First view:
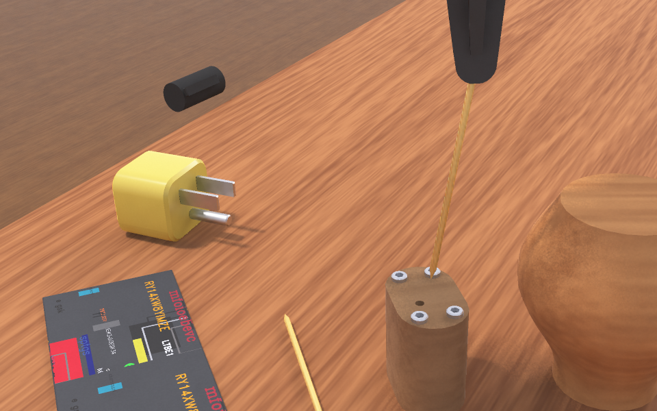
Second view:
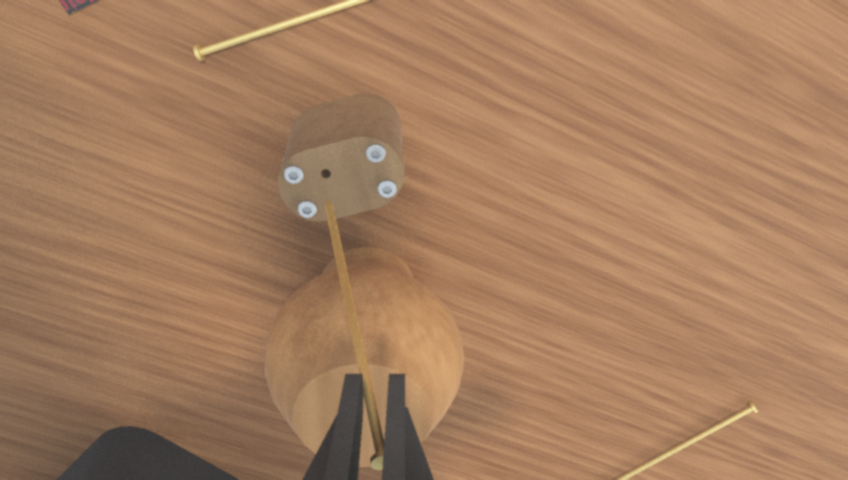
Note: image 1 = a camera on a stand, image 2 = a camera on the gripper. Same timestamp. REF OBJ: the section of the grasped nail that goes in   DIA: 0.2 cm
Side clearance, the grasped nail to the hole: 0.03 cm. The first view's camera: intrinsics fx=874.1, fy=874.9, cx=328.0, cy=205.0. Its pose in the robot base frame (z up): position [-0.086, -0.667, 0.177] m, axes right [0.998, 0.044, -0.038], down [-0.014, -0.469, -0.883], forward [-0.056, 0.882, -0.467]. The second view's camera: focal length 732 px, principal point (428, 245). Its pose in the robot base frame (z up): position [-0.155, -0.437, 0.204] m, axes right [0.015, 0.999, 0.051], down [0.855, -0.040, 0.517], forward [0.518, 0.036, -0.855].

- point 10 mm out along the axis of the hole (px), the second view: (323, 191)
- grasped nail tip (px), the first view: (431, 278)
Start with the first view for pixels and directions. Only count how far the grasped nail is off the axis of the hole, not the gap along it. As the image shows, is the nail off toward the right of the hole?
Yes
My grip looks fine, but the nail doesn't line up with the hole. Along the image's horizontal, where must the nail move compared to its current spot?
To the left of it.
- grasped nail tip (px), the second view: (327, 199)
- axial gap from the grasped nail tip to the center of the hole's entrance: 0.81 cm
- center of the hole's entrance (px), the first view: (419, 303)
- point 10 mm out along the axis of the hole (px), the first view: (420, 273)
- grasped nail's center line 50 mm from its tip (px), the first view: (466, 107)
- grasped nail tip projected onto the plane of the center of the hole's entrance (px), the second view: (329, 184)
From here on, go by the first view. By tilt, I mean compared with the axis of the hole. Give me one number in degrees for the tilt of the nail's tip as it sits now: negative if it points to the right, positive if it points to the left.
+10°
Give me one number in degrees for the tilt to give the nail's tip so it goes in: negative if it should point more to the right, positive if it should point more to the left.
-10°
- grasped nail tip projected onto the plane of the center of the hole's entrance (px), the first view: (430, 301)
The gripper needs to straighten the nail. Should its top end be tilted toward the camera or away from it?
toward
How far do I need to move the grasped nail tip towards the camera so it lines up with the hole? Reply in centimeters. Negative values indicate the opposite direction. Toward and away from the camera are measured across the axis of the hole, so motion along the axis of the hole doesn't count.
0.09
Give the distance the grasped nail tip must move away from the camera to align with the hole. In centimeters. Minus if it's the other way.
-0.09
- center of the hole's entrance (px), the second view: (325, 173)
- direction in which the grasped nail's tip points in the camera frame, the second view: [-0.23, -0.65, 0.72]
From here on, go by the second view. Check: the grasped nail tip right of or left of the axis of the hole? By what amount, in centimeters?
right, 0.13 cm
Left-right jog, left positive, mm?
1.3 mm
